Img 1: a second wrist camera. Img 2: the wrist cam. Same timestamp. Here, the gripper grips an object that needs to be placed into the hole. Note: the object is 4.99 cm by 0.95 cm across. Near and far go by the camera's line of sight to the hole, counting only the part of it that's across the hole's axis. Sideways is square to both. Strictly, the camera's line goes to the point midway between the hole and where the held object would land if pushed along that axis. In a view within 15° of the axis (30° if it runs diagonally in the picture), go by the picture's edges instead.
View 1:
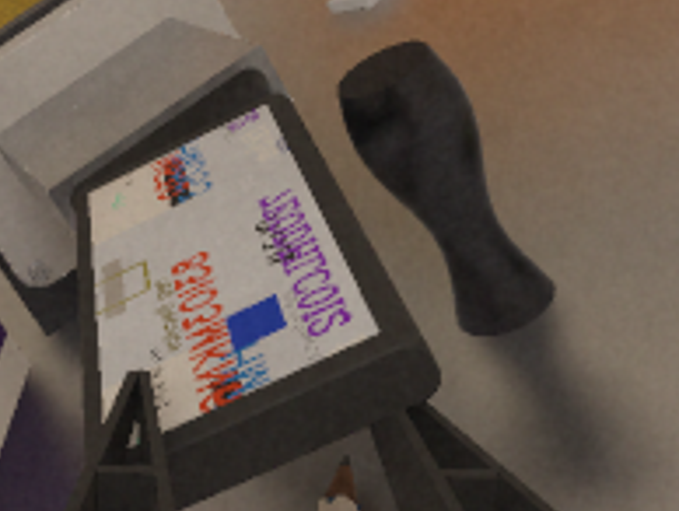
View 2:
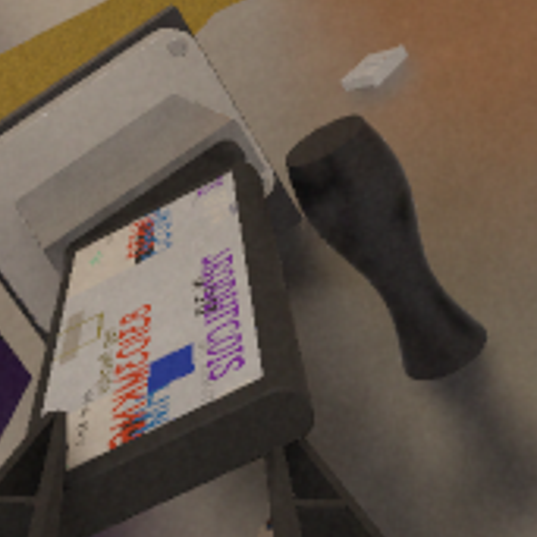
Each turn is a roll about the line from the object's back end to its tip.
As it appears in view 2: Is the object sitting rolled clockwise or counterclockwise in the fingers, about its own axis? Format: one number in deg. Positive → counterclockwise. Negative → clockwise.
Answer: 29
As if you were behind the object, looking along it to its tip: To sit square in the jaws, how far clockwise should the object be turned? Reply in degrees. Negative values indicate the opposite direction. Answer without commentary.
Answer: 29
